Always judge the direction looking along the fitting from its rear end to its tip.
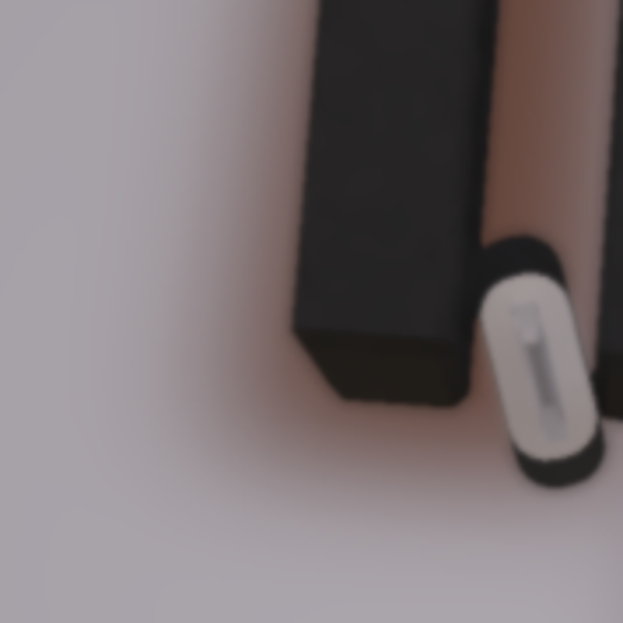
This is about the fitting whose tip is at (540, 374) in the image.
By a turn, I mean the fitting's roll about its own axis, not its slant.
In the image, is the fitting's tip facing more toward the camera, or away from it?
Toward
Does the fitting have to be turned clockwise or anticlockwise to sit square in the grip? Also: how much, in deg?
18° anticlockwise
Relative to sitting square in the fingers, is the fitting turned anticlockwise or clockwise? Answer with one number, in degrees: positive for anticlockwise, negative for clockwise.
-18
